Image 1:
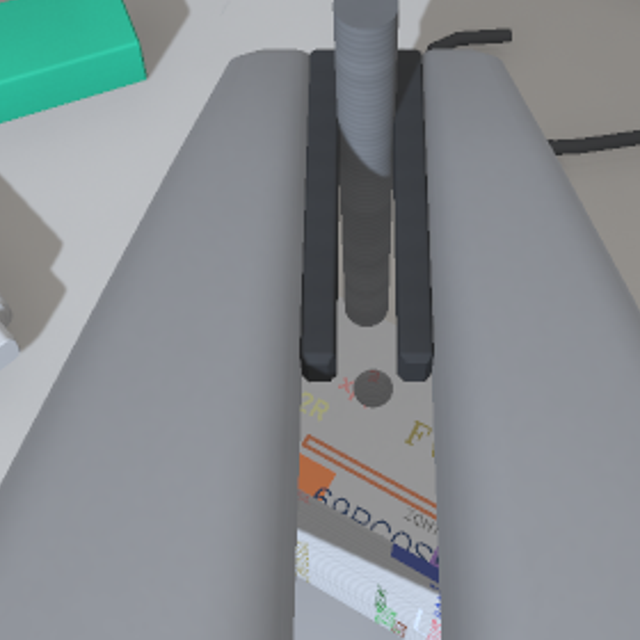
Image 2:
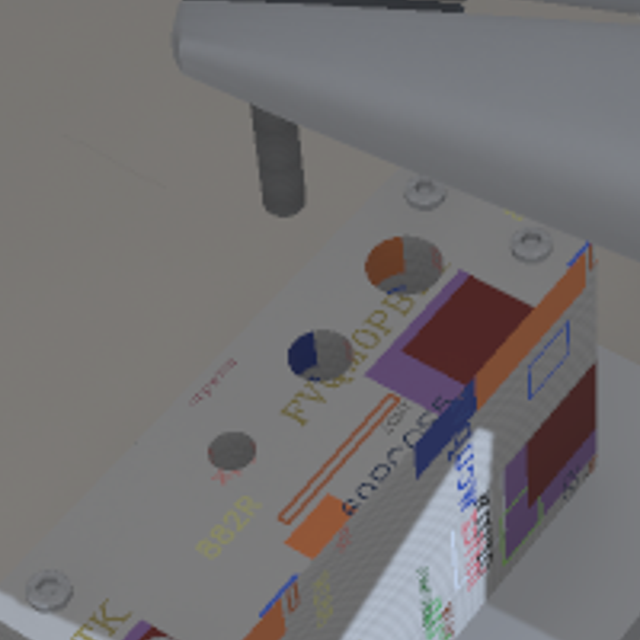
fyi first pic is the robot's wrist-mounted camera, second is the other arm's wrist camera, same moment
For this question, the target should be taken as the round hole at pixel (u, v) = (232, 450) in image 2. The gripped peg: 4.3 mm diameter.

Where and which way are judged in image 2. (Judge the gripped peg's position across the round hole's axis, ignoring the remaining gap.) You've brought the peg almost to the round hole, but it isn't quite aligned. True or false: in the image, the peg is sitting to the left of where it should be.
False
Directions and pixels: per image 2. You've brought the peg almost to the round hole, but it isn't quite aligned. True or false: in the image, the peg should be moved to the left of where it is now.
True
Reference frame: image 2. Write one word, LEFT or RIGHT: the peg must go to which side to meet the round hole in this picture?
LEFT
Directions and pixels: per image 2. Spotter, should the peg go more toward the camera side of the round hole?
No
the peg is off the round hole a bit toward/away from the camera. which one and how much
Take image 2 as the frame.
toward, 5 mm
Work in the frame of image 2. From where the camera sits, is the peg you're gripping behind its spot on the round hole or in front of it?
In front
